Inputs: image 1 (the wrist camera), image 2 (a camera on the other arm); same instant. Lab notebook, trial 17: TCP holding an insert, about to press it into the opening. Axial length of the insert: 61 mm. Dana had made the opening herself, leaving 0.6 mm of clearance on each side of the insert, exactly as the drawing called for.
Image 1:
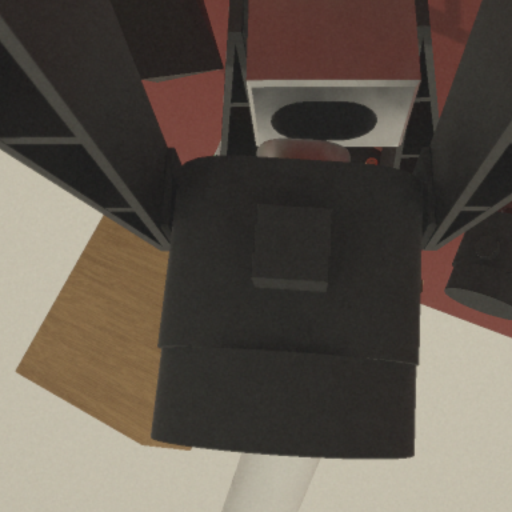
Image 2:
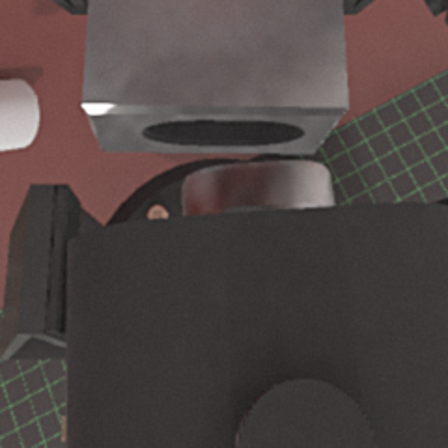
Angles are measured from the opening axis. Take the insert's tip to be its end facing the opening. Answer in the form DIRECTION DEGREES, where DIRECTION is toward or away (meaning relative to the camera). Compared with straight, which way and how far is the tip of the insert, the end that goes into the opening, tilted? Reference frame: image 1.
toward 5
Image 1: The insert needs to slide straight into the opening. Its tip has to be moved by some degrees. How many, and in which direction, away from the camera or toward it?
5 degrees, away from the camera.
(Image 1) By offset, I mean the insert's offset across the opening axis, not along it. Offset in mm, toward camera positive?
-1.7 mm
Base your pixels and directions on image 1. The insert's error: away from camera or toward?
Away from the camera.
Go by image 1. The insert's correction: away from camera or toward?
Toward the camera.
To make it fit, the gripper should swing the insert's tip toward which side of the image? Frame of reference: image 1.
Left
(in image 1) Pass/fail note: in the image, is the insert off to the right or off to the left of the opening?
Off to the left
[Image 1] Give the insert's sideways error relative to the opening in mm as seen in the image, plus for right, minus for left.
-4.4 mm
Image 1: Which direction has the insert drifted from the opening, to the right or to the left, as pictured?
It has drifted to the left.
